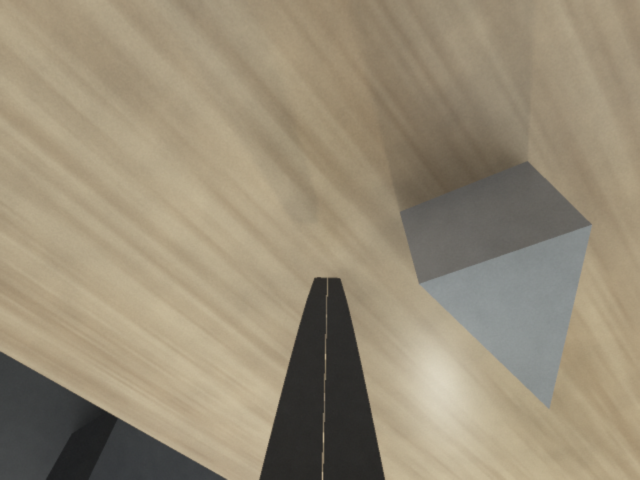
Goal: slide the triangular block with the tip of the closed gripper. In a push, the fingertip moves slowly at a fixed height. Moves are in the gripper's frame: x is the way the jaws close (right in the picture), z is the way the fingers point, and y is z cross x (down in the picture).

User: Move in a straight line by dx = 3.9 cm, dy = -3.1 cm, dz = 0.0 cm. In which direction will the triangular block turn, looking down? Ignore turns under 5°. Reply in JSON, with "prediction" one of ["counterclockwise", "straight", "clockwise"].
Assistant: {"prediction": "clockwise"}

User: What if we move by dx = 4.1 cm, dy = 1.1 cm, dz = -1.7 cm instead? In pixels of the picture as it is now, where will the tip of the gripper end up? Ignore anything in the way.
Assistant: [445, 344]

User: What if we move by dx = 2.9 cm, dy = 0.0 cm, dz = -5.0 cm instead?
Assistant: [434, 408]

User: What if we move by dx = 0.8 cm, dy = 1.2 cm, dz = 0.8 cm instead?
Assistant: [348, 294]

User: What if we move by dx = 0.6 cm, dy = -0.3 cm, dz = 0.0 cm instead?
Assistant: [344, 278]
